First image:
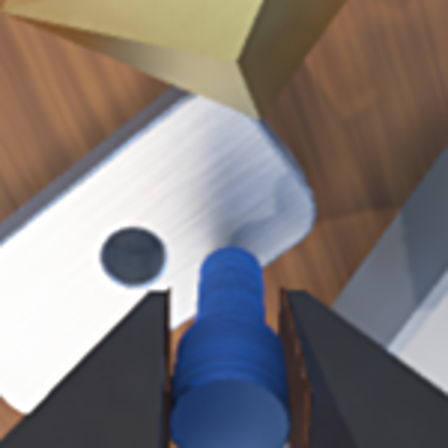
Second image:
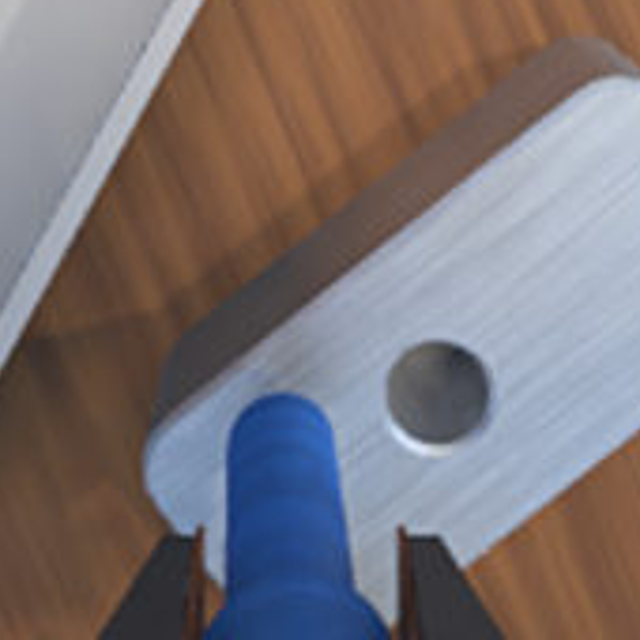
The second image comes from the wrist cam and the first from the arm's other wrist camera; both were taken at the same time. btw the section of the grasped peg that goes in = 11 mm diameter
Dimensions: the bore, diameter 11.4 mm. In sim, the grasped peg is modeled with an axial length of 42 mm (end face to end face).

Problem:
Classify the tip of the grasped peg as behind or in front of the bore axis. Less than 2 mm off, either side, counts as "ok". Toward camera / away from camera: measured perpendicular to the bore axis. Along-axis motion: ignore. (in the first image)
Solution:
ok

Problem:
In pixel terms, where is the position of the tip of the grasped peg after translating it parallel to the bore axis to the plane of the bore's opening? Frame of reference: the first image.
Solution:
(228, 257)

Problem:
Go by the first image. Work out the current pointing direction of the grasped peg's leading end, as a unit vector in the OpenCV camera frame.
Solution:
[0.06, -0.48, 0.87]

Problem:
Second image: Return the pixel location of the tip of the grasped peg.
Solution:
(280, 447)

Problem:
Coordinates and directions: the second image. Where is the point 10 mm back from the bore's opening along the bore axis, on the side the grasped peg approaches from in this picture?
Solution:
(451, 464)

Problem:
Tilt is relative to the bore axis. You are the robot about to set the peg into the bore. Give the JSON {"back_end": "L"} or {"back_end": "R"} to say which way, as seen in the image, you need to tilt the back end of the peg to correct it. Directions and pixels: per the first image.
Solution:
{"back_end": "R"}

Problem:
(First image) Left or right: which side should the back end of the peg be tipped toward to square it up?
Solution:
Right

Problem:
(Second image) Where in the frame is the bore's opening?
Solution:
(438, 397)

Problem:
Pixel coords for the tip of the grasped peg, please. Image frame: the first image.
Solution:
(230, 275)

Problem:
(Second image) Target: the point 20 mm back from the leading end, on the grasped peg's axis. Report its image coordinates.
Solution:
(291, 611)

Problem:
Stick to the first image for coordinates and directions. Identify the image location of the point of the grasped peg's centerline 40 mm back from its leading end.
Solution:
(229, 418)

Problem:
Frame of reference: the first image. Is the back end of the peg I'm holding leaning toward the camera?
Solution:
No.

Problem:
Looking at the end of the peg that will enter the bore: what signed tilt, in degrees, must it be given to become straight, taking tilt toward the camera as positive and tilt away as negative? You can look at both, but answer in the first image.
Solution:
-2°

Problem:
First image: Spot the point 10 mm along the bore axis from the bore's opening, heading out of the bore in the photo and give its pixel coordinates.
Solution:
(130, 282)

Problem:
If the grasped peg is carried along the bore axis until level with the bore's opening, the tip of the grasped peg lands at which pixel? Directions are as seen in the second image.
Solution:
(282, 399)

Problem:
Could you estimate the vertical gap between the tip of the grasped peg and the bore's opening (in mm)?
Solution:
7.4 mm

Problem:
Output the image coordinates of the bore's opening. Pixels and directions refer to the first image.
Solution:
(133, 258)
